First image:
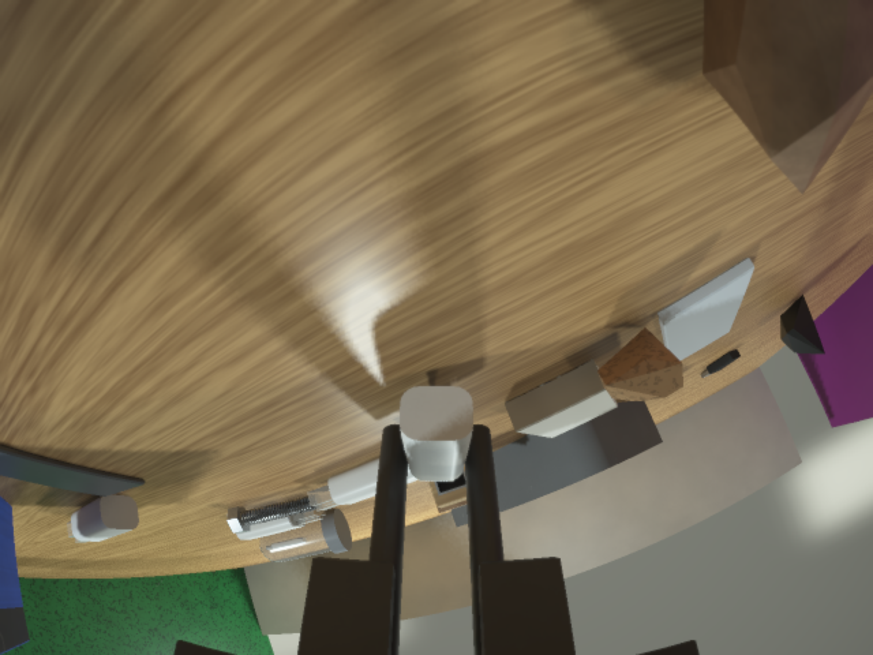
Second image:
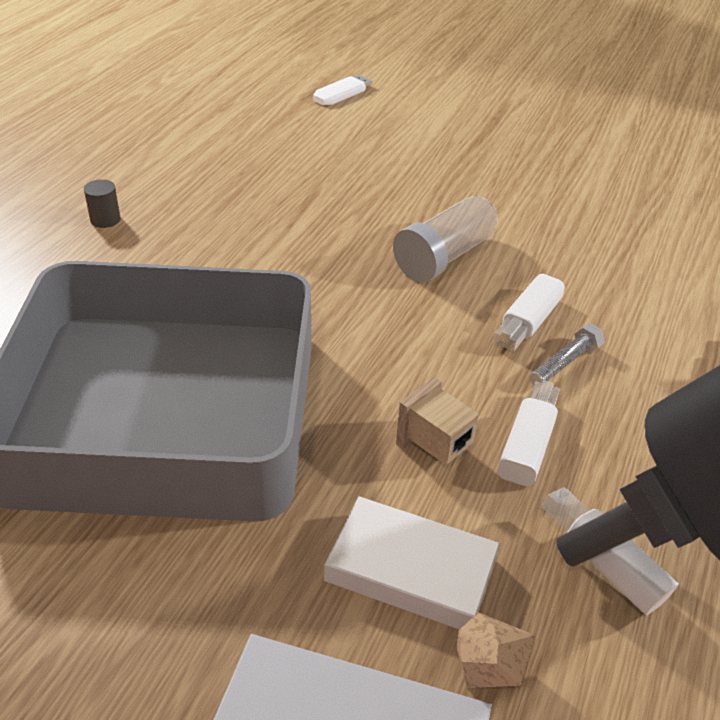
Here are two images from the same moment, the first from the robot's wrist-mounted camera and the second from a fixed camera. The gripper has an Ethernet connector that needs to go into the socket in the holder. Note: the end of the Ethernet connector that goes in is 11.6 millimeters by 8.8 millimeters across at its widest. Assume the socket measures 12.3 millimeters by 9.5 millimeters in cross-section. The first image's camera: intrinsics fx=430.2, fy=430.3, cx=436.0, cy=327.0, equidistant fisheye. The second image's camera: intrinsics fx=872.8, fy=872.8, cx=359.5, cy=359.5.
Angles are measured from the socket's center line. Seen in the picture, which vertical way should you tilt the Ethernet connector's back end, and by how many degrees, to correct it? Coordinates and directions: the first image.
Down, 7.0°
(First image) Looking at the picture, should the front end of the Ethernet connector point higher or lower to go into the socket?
higher
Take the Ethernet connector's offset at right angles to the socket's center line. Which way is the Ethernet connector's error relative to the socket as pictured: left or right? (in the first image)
Left
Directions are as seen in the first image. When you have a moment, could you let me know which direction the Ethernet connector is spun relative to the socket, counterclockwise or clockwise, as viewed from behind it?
Clockwise
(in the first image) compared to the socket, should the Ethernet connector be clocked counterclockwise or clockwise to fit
counterclockwise
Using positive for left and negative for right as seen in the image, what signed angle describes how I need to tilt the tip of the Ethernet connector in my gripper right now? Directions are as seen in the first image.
-5.7°
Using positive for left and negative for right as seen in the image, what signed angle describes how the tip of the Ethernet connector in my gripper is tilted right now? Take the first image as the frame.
5.7°
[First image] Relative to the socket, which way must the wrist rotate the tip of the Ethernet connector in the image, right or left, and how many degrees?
Right, 5.7 degrees
